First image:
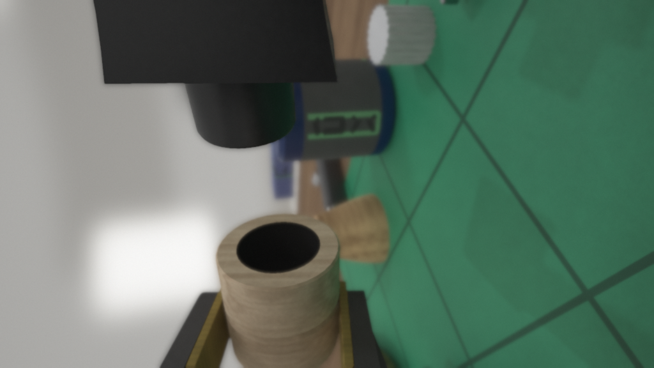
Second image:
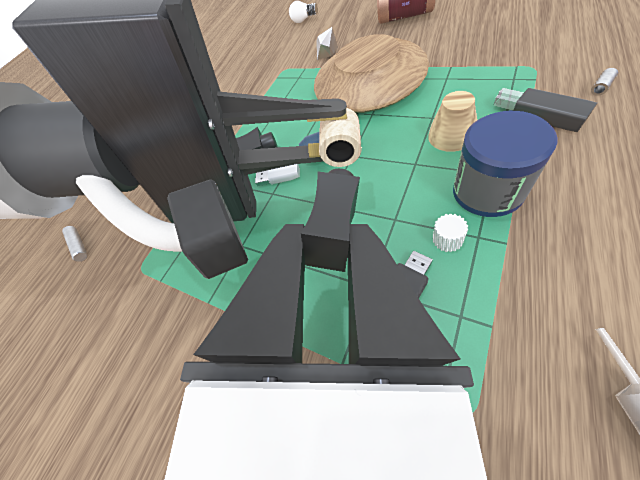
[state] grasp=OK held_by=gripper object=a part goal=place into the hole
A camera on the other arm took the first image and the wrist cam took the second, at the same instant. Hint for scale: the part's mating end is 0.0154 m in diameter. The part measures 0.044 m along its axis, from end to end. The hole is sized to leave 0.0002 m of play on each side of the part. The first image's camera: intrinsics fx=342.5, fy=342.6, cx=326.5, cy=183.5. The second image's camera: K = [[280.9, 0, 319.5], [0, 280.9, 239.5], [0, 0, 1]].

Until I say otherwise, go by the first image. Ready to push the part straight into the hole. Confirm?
Not yet. Tilt the part's rear end 2° right and 10° farther from the camera, pivoting on its tip. Move the part 3.3 mm right. Then slide it straight in.
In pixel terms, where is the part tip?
(247, 124)
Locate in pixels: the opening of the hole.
(278, 244)
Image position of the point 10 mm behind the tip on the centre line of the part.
(237, 60)
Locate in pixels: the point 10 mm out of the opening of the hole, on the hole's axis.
(274, 199)
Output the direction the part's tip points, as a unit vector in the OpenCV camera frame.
[0.01, 0.80, 0.60]
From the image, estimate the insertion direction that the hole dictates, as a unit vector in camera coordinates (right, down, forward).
[0.00, 0.89, 0.46]
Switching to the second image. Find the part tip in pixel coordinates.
(340, 179)
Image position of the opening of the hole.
(340, 151)
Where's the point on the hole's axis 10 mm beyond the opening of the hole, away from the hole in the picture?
(340, 164)
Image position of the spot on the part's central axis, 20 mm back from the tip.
(334, 210)
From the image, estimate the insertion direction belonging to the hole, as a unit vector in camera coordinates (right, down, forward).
[0.02, -0.85, 0.52]
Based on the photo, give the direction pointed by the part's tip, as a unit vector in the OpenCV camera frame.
[0.19, -0.84, 0.51]
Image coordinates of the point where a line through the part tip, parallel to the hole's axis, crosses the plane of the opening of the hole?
(339, 147)
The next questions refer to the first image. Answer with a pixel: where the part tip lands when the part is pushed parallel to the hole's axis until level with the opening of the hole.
(261, 245)
